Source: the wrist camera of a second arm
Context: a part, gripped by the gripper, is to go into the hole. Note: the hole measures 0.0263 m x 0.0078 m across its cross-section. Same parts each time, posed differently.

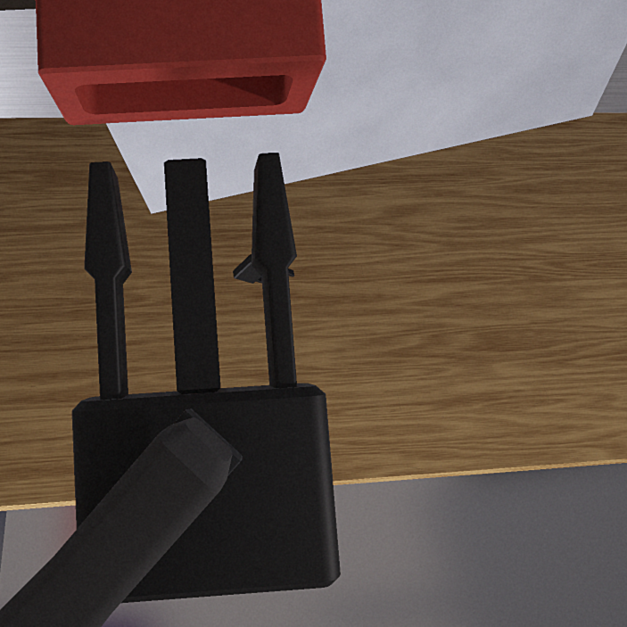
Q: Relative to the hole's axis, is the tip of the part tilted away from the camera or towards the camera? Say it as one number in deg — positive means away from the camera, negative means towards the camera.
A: -0.1
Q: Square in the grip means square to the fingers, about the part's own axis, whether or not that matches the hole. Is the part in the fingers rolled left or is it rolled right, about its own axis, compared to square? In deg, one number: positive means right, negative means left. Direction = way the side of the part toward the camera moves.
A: 12.1
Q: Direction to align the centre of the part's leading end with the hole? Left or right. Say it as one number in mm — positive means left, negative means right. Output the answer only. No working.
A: -0.5
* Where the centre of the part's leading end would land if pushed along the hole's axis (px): [181, 95]
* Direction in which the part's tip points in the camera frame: [-0.06, -0.99, 0.09]
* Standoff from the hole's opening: 9.1 mm

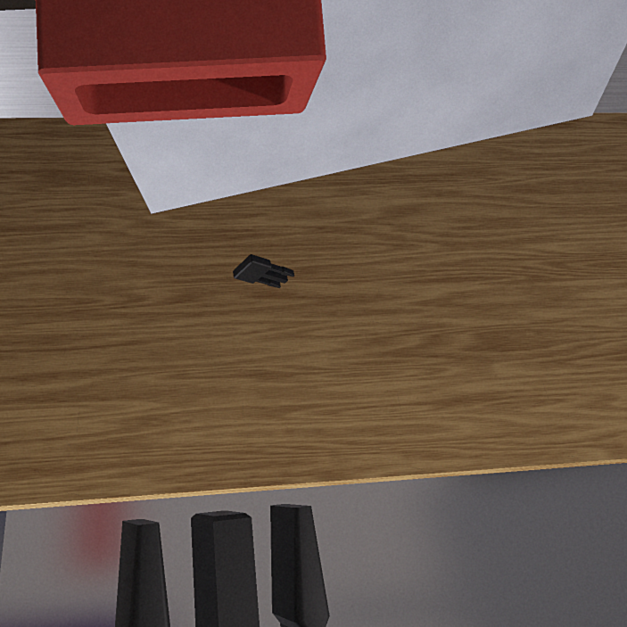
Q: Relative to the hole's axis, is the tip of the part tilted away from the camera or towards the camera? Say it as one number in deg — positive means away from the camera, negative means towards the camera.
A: 11.0
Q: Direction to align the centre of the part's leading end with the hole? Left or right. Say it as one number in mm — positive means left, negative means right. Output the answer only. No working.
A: 1.1
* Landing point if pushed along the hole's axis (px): [194, 102]
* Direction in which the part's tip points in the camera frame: [-0.06, -0.96, 0.28]
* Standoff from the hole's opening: 51.2 mm

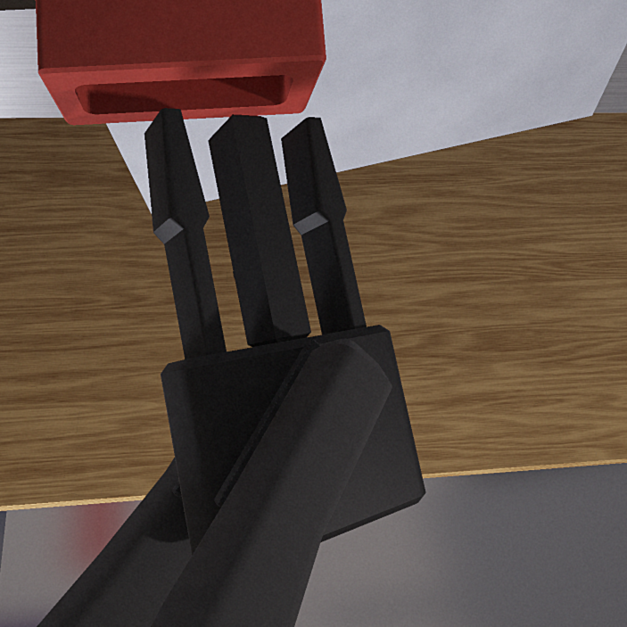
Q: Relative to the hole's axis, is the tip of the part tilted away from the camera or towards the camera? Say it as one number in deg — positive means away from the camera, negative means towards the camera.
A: 0.9
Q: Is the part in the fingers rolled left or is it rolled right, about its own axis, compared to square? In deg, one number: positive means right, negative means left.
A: 0.3
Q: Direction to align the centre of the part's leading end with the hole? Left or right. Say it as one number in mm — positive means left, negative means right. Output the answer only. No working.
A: 6.1
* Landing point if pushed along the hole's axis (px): [233, 93]
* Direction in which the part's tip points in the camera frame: [-0.18, -0.98, 0.11]
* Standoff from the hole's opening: 4.2 mm

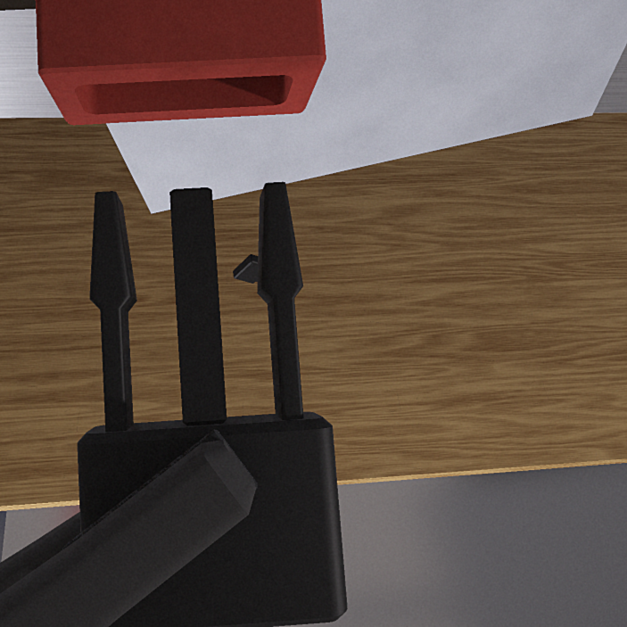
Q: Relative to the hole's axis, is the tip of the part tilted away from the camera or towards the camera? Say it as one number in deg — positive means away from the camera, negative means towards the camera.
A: 0.0
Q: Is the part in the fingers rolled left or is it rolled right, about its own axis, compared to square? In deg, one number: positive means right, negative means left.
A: 0.0
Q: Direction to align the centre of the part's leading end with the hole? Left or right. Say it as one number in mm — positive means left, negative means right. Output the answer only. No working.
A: 0.0
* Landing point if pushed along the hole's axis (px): [185, 95]
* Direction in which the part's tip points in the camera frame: [-0.06, -0.99, 0.09]
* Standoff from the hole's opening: 12.7 mm

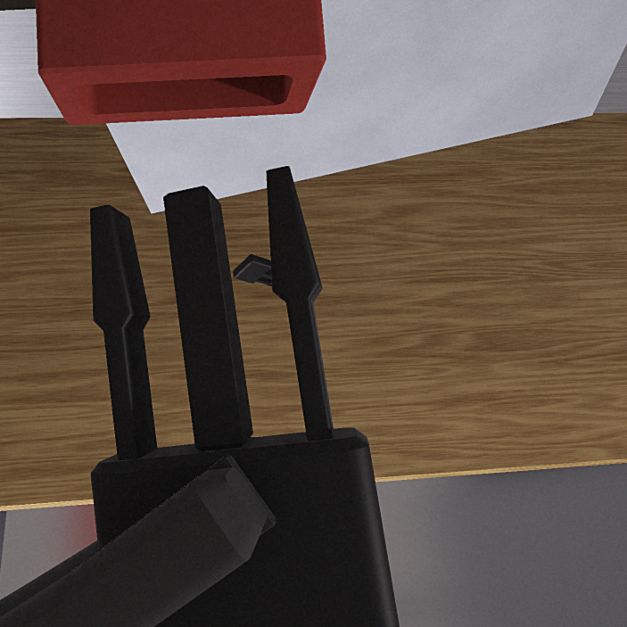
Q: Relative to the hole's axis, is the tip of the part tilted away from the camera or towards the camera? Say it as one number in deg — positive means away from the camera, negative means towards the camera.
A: 1.9
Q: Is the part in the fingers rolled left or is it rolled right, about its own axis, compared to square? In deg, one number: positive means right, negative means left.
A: 0.0
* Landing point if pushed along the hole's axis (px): [185, 72]
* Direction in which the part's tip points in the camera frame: [-0.13, -0.98, 0.12]
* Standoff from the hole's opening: 14.5 mm

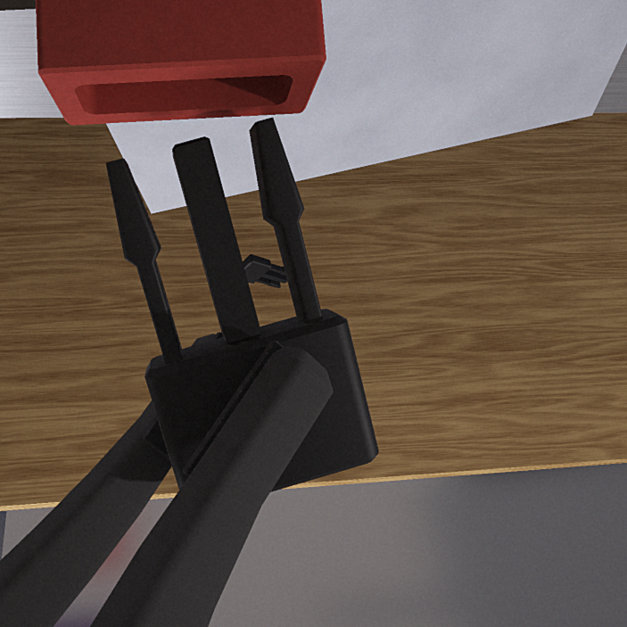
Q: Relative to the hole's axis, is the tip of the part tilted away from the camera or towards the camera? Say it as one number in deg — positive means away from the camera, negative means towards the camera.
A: -13.6
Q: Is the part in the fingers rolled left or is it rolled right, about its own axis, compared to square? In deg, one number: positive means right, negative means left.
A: -21.9
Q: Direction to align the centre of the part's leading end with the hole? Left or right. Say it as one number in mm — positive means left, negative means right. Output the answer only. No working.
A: 0.2
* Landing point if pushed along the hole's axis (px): [187, 114]
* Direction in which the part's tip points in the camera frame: [-0.27, -0.95, -0.15]
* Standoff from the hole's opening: 4.1 mm

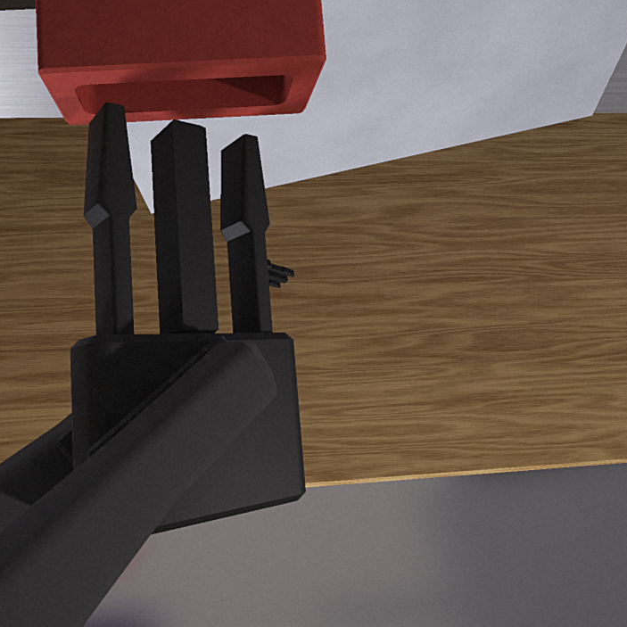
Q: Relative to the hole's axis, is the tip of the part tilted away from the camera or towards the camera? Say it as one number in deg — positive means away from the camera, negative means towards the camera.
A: 2.2
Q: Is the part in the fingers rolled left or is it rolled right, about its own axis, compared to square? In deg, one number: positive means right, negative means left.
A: 0.0
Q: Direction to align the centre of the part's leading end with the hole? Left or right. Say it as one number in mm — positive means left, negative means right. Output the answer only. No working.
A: -1.3
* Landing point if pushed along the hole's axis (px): [176, 114]
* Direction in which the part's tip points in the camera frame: [-0.06, -0.99, 0.13]
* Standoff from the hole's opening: 2.4 mm

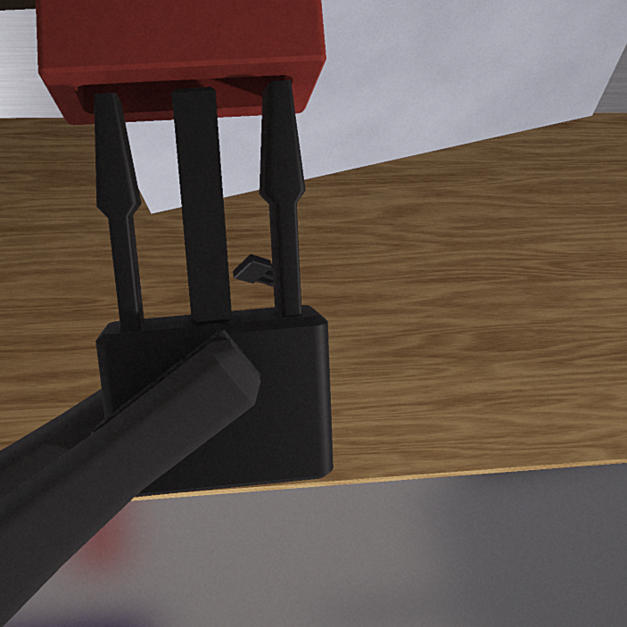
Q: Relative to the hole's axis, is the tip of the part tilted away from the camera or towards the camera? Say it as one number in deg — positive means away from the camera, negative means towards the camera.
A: -16.2
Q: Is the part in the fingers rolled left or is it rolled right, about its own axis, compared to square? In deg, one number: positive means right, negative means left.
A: 0.0
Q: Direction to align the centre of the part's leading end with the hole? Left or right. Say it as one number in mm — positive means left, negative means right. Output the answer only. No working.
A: 0.9
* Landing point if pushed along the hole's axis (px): [192, 81]
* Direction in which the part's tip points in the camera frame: [-0.08, -0.98, -0.19]
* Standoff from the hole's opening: 1.3 mm
